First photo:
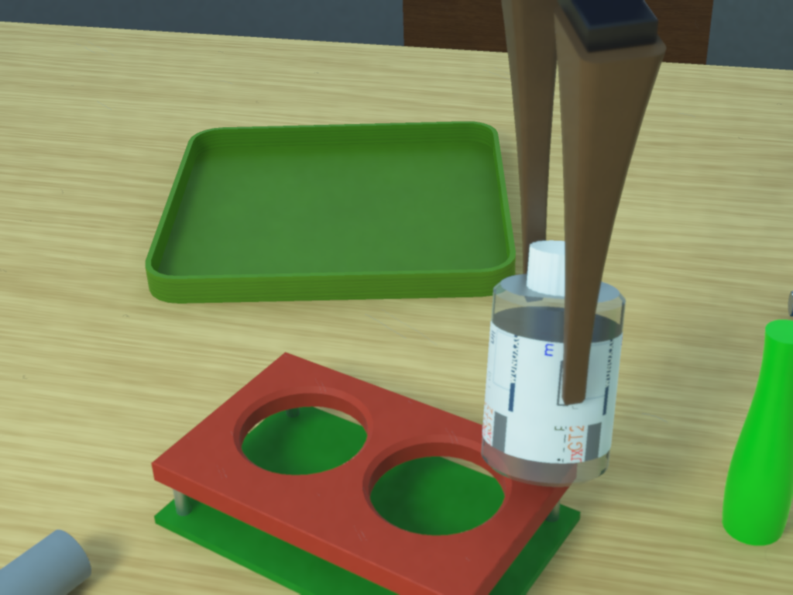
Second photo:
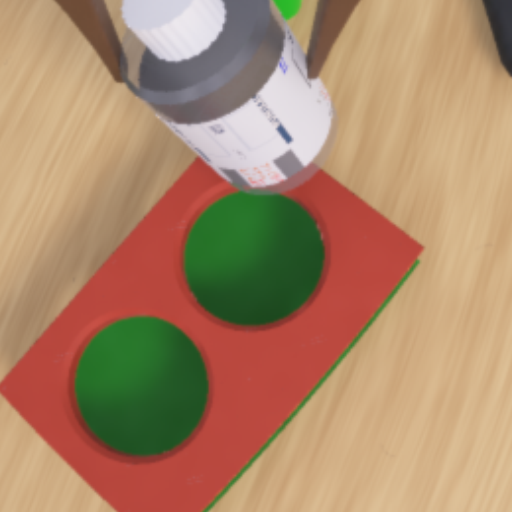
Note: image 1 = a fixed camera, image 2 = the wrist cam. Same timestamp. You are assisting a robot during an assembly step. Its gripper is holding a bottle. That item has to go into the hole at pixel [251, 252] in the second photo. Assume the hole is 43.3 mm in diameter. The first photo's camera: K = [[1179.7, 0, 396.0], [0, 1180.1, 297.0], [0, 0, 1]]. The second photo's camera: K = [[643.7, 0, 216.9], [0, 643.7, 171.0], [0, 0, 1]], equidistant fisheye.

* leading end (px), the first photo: (544, 463)
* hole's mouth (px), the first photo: (436, 482)
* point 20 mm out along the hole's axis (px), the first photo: (436, 432)
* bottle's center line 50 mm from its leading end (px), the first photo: (558, 305)
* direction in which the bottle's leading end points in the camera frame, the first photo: [-0.05, 0.96, 0.26]
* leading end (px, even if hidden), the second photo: (275, 136)
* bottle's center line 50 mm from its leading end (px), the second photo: (197, 39)
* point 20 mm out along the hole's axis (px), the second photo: (243, 237)
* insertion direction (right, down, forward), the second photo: [0.15, 0.32, 0.94]
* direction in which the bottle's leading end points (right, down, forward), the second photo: [0.43, 0.40, 0.81]
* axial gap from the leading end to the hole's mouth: 10.5 mm
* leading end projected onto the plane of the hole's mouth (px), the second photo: (278, 148)
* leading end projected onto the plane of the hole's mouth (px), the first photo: (542, 488)
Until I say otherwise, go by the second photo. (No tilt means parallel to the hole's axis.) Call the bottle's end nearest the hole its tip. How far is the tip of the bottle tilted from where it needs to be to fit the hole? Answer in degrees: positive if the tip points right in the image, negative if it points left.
+15°
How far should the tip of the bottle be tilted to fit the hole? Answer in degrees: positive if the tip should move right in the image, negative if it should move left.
-15°
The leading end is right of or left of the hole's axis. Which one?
right
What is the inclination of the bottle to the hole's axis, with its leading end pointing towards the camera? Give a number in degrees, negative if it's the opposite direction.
+11
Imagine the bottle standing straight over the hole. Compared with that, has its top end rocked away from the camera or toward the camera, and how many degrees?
Away from the camera, 11 degrees.
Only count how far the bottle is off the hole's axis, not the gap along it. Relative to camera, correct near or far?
Near
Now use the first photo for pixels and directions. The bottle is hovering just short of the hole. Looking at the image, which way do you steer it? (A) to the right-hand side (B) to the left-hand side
B
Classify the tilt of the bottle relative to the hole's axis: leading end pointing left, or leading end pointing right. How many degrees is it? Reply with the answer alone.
left, 3 degrees
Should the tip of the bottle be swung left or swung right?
It should be swung right.
